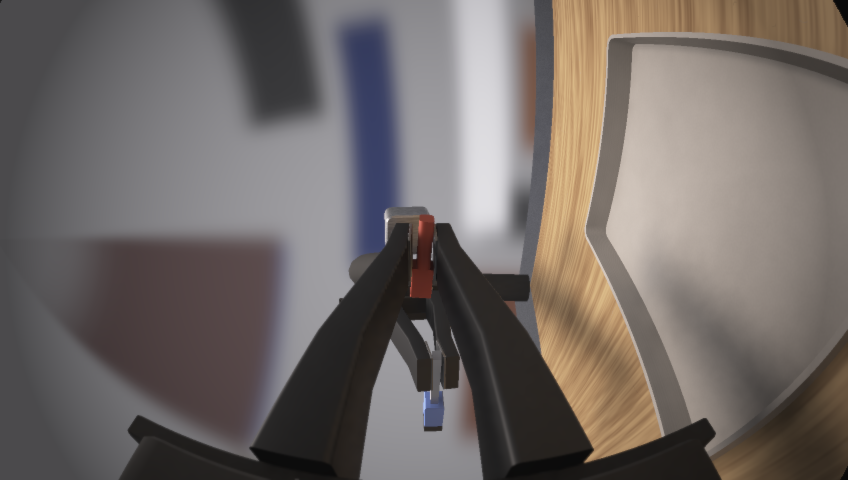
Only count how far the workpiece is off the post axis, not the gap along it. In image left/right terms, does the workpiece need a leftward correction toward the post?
No

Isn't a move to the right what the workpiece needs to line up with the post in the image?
Yes

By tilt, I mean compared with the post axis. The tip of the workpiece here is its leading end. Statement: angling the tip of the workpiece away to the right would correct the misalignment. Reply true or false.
true

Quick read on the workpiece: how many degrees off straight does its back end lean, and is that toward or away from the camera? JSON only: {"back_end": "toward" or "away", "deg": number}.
{"back_end": "away", "deg": 7}

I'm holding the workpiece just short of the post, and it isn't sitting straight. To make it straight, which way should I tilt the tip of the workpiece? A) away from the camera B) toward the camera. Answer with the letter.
A

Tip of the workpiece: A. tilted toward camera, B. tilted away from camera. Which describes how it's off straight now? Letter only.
A

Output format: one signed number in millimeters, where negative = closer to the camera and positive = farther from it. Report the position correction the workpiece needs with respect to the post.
-17

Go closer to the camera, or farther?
Closer.

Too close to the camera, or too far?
Too far.
